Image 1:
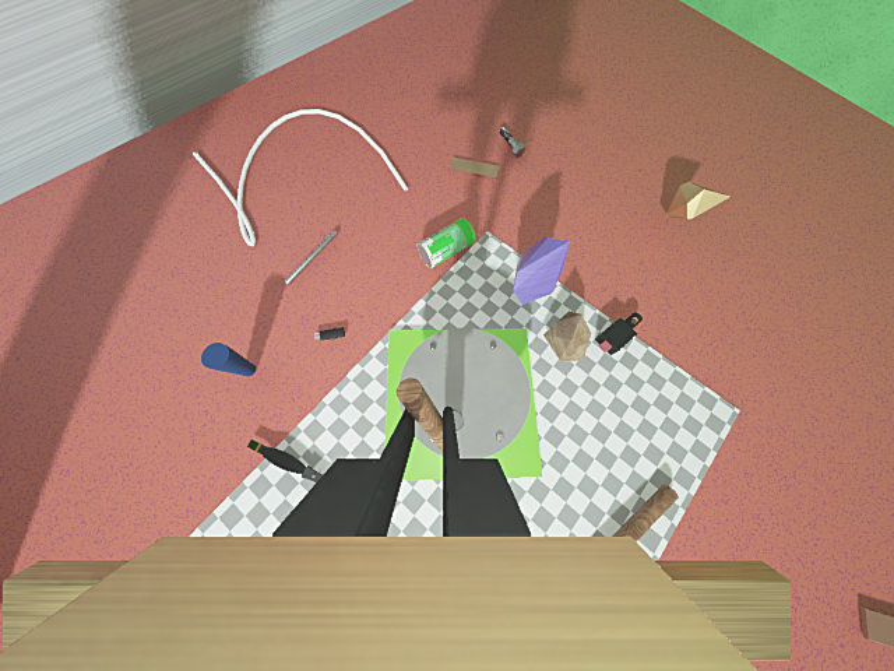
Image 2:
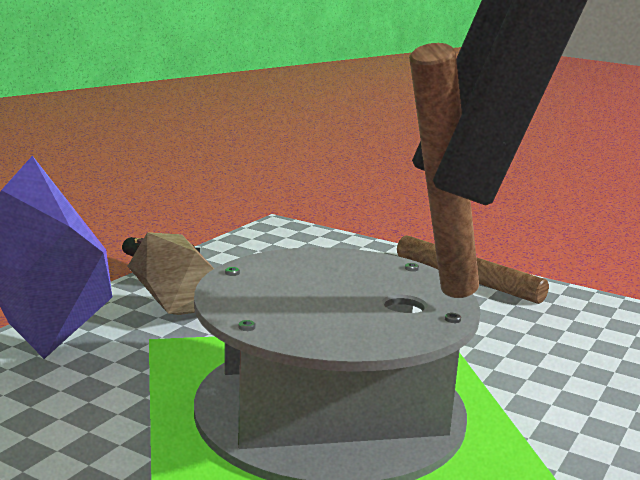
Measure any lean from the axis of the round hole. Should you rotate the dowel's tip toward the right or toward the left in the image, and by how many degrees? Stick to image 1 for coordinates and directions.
Toward the left, 15°
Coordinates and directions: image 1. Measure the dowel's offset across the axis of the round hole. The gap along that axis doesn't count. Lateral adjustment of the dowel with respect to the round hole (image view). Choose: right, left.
Right
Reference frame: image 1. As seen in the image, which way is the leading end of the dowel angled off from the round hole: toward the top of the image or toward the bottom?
bottom
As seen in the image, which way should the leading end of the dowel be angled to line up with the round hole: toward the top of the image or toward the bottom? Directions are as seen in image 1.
top
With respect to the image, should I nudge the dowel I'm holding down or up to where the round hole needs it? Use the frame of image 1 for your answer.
up
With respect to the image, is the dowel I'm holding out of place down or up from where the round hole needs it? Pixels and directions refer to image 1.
down
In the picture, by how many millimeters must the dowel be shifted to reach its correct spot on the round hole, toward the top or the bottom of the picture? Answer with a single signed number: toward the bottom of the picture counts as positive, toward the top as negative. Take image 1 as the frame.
-17 mm
